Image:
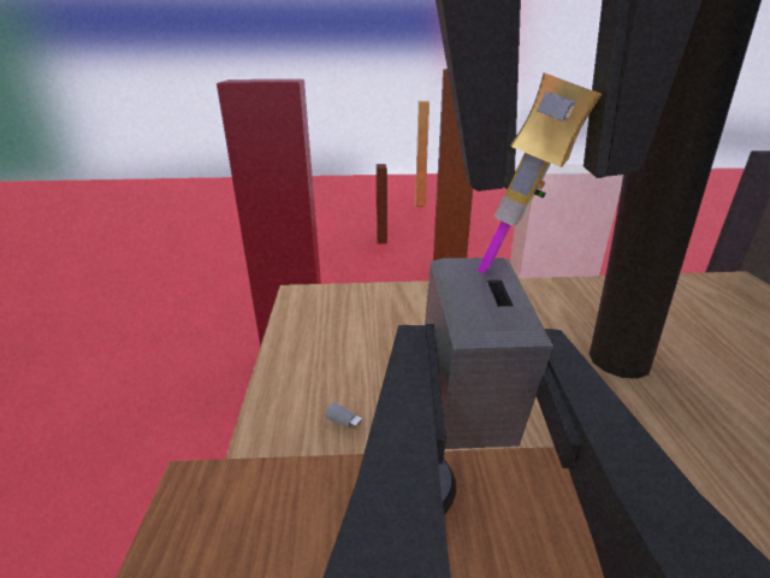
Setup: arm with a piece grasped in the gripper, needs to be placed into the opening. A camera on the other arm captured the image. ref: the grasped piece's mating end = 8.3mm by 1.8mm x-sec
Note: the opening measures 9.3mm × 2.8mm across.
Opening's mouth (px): (499, 292)
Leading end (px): (484, 267)
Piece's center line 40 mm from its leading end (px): (566, 101)
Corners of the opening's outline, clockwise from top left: (488, 281), (500, 281), (511, 305), (499, 305)
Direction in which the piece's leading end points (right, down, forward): [-0.30, 0.82, 0.49]
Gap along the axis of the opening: 1.8 mm
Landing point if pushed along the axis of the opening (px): (483, 273)
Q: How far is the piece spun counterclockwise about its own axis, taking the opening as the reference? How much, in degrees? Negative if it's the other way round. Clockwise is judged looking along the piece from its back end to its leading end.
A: -31
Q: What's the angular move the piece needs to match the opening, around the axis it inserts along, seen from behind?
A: 31 degrees counterclockwise
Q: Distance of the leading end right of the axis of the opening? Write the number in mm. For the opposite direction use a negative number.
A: -4.6
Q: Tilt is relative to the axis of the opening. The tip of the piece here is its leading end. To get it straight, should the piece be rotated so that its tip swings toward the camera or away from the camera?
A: Away from the camera
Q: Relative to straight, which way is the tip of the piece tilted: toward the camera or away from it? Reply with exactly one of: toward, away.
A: toward
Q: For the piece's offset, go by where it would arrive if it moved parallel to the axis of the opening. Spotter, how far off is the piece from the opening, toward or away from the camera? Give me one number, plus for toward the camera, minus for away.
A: -7.0 mm
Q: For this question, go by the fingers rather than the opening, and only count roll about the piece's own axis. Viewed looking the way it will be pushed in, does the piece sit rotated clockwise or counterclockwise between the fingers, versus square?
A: clockwise
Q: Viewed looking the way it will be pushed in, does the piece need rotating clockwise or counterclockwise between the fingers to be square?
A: counterclockwise
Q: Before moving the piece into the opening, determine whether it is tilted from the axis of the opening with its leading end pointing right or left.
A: Left
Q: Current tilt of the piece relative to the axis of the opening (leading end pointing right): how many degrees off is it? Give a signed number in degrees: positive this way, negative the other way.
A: -14
